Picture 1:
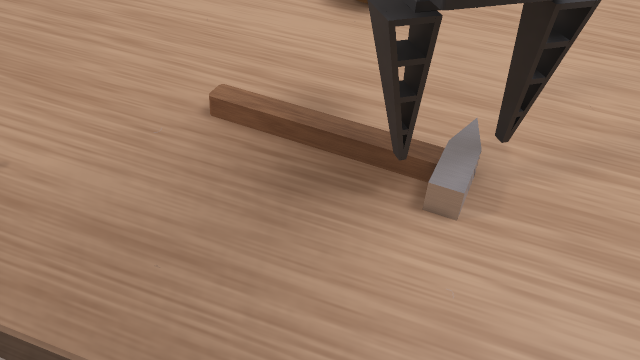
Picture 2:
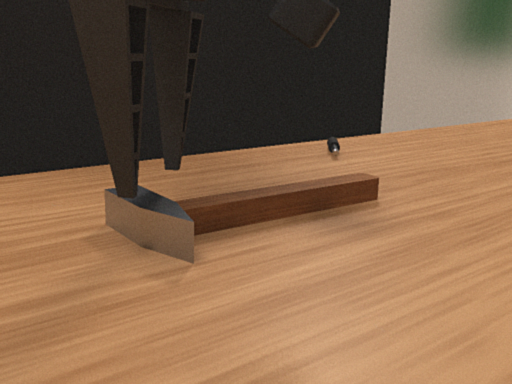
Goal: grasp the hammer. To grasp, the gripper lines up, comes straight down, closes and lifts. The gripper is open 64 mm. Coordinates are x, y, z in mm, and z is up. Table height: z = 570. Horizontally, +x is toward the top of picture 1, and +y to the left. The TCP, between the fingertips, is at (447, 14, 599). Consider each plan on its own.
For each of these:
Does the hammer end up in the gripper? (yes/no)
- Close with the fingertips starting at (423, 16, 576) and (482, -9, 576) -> no
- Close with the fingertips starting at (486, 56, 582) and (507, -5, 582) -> no
